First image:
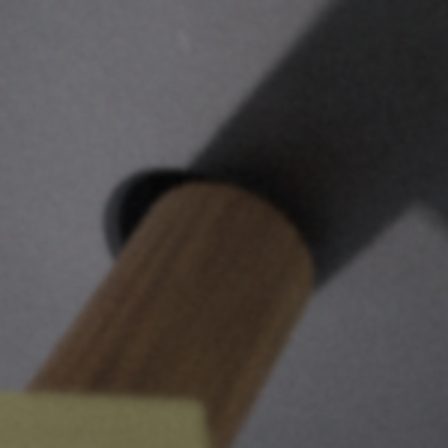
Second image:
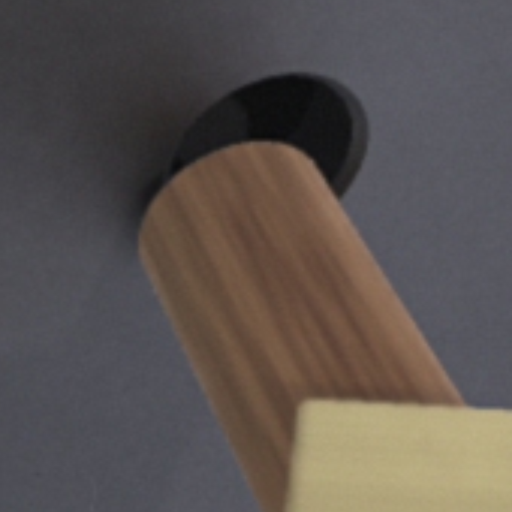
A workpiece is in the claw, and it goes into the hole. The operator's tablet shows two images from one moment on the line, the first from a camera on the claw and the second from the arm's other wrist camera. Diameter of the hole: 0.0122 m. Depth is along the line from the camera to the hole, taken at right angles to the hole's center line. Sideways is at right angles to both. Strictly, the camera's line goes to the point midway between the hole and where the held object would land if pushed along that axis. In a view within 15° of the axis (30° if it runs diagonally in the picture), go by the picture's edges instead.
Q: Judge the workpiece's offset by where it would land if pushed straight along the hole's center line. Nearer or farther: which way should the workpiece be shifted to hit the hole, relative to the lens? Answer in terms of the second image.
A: Nearer

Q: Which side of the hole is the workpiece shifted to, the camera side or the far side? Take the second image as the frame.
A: The far side, 0.8 mm.

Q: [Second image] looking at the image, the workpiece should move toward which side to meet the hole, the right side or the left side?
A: the right side
